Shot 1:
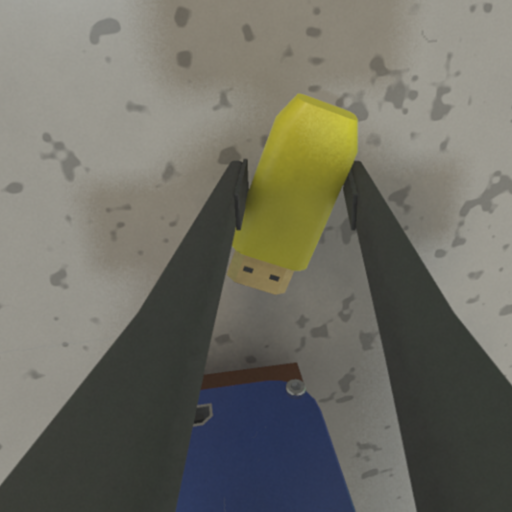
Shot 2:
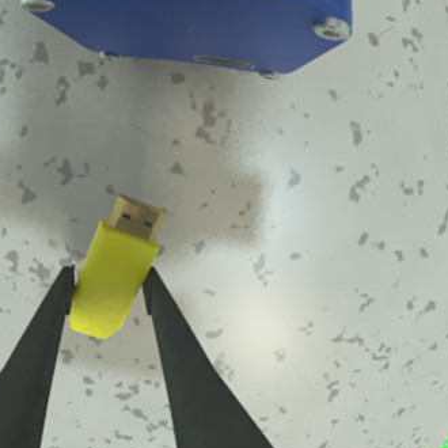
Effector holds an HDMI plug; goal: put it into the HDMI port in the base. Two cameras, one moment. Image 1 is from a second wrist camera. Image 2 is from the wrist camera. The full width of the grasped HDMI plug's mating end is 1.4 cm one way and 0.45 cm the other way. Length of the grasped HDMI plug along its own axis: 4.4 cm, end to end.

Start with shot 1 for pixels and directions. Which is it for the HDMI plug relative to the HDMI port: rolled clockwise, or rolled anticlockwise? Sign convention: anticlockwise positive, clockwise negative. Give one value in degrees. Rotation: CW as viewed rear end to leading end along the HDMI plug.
-14
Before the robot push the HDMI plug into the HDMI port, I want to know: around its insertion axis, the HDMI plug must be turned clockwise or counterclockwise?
Counterclockwise
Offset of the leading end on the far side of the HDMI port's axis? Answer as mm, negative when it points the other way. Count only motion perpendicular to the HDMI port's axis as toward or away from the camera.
1
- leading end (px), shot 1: (255, 283)
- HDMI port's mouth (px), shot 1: (181, 417)
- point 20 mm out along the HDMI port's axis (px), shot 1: (180, 358)
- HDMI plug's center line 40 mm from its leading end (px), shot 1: (319, 125)
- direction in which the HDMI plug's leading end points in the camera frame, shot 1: [-0.35, 0.88, 0.32]
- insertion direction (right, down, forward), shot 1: [-0.08, 0.92, 0.39]
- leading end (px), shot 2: (142, 203)
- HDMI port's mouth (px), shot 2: (224, 61)
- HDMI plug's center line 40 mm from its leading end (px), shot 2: (93, 318)
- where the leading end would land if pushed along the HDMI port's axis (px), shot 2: (157, 52)
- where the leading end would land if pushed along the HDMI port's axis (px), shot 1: (248, 411)
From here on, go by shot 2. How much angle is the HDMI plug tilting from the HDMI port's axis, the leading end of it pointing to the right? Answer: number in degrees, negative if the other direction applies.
16
